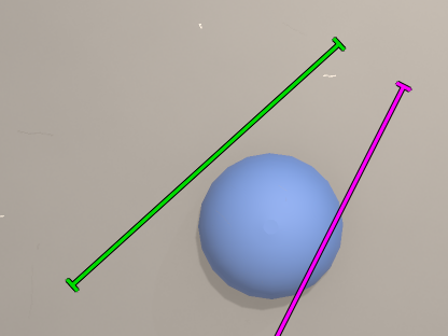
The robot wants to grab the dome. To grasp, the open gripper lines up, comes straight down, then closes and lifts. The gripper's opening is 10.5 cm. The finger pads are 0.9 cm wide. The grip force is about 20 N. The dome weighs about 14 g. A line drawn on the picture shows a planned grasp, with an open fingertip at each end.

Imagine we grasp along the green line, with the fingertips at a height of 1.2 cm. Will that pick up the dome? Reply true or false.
false
